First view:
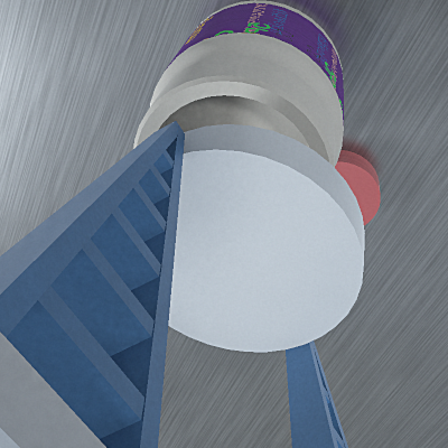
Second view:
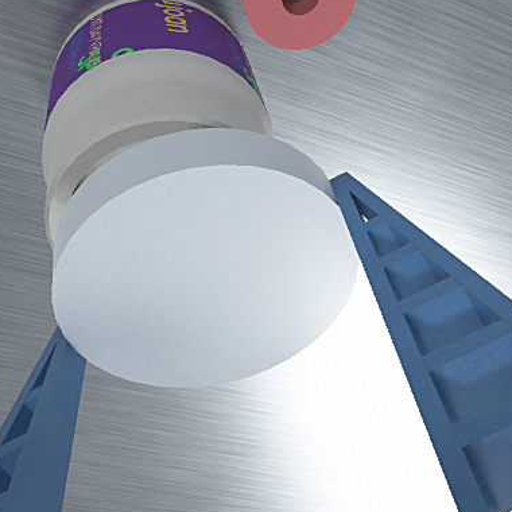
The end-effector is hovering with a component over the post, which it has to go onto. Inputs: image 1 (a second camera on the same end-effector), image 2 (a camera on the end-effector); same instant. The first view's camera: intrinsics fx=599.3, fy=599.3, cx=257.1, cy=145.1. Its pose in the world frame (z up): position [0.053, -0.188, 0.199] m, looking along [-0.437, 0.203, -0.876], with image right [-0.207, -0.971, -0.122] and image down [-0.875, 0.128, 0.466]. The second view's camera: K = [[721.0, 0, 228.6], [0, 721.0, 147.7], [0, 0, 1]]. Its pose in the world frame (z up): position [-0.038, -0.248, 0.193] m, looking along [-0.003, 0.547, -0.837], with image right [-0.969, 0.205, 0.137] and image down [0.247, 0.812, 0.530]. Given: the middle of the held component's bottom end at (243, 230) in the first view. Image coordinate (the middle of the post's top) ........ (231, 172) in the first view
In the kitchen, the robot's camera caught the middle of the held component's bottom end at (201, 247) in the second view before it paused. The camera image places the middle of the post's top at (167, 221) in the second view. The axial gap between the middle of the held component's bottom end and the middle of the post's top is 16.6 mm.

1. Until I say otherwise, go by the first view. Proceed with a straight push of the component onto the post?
Not yet. Swing the component's back end 2.5 degrees right and 2.5 degrees to the near side, pivoting on its leading end. Move the component 6.7 mm left and 4.5 mm to the near side. Then push it straight on.
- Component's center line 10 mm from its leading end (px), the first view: (234, 256)
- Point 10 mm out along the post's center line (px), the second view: (170, 249)
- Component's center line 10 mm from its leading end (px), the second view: (208, 283)
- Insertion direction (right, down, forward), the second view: [-0.14, -0.53, 0.84]
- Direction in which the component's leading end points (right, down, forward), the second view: [-0.17, -0.57, 0.80]
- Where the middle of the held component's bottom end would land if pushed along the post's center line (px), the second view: (193, 199)
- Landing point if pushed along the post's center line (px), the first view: (252, 193)
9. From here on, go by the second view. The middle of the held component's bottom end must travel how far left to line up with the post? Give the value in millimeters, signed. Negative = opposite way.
6.4
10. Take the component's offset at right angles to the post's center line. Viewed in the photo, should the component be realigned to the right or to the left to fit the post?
Left
